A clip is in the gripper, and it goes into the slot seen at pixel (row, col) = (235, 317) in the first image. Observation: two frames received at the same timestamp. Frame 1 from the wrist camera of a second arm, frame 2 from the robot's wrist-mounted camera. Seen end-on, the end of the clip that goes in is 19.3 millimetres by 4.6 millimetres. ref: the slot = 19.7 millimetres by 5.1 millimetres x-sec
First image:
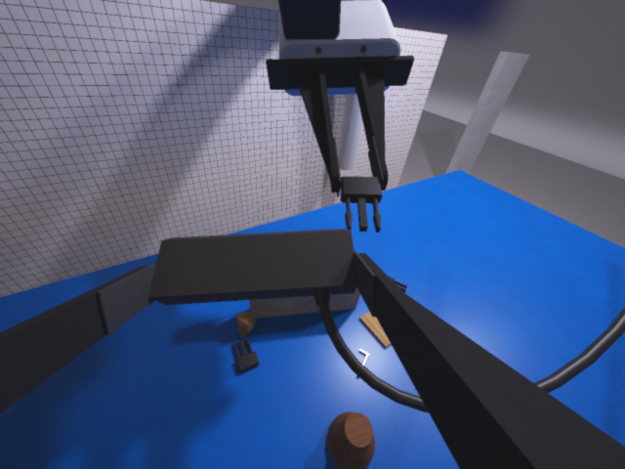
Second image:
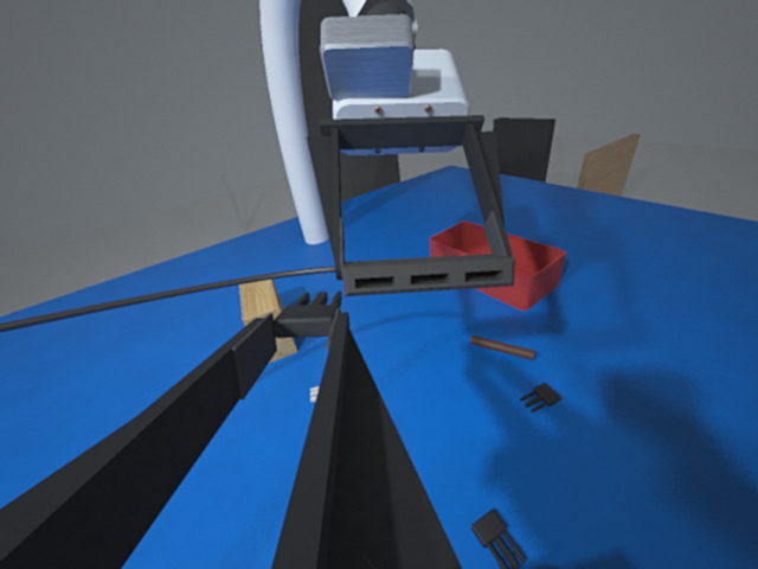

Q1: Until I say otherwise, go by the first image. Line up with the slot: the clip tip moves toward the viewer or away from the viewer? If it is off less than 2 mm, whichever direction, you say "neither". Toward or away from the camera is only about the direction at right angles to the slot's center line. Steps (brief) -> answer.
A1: Tip at (363, 229), slot at (317, 235)
Gap along the axis ≈ 3.9 mm
Pushed straight in, it lands at (364, 236)
Its miss has a component of 7.2 px away from the viewer
Scale that way ≈ 0.88 px/mm
Offset = 7.2 / 0.88 = 8.2 mm
So: Toward

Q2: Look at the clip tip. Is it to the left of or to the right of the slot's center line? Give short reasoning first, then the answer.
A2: Tip at (363, 229), slot at (317, 235)
Gap along the axis ≈ 3.9 mm
Pushed straight in, it lands at (364, 236)
Its miss has a component of 46.7 px to the right
Scale that way ≈ 1.97 px/mm
Offset = 46.7 / 1.97 = 23.7 mm
So: Right

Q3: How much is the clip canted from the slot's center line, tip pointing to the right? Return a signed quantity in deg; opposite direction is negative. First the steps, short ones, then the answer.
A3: Tip at (363, 229)
30 mm back along its center line: (360, 188)
If it were straight, that would be at (356, 184)
The difference has a component of 4.1 px to the right
At about 1.73 px/mm, that's 4.1 / 1.73 = 2.4 mm
Its rear end leans asin(2.4 / 30) = 5° that way, so its tip points to the left
So: -5

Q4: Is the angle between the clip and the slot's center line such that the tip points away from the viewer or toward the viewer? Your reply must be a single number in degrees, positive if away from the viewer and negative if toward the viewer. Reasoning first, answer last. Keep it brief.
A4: Tip at (363, 229)
30 mm back along its center line: (360, 188)
If it were straight, that would be at (356, 184)
The difference has a component of 3.8 px away from the viewer
At about 1.06 px/mm, that's 3.8 / 1.06 = 3.6 mm
Its rear end leans asin(3.6 / 30) = 7° that way, so its tip points toward the viewer
So: -7
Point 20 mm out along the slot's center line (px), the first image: (315, 202)
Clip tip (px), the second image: (323, 296)
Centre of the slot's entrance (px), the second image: (374, 282)
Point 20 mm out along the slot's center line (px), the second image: (376, 290)
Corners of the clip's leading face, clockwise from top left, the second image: (305, 292), (341, 290), (342, 300), (306, 301)
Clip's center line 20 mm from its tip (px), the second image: (313, 312)
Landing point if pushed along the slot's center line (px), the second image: (324, 294)
